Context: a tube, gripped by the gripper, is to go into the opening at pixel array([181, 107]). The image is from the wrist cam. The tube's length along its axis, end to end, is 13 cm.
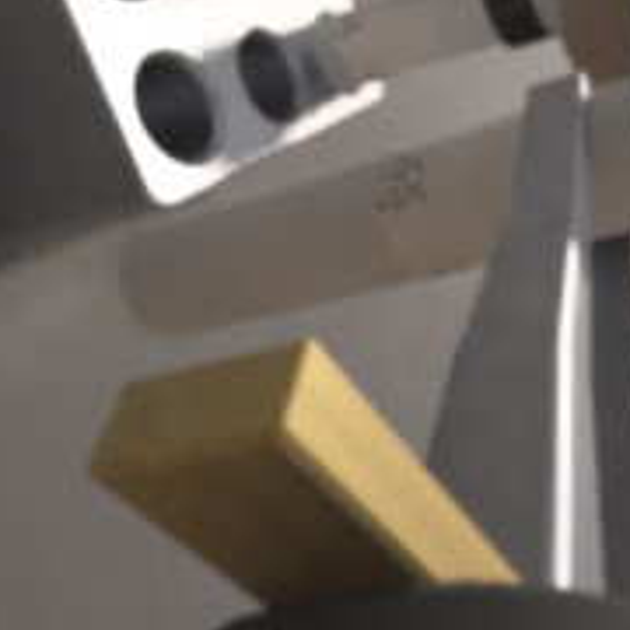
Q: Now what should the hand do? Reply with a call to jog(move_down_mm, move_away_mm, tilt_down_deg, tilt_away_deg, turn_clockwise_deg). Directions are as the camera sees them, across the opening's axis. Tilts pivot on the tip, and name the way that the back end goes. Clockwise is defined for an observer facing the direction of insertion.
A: jog(-36.3, 22.4, 1, 6, 0)
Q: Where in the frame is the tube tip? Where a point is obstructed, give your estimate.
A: (168, 280)
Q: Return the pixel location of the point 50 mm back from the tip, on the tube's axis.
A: (358, 228)
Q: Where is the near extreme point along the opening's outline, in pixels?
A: (141, 113)
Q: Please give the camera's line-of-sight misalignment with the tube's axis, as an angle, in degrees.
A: 42°
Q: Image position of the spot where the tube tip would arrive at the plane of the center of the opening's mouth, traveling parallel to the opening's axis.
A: (163, 281)
